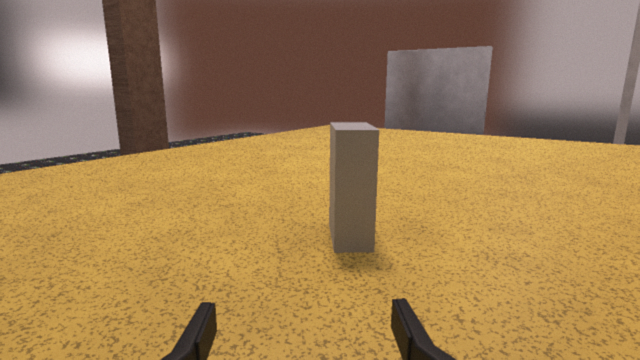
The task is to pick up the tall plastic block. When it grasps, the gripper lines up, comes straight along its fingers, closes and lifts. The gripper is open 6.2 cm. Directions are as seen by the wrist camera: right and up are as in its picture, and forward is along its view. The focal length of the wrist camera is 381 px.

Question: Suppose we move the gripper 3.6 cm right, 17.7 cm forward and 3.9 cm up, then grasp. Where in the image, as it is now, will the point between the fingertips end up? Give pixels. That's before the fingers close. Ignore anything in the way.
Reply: (357, 190)

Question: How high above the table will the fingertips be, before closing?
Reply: 4.5 cm

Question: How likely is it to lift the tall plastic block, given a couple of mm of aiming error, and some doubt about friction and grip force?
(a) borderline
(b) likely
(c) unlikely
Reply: b
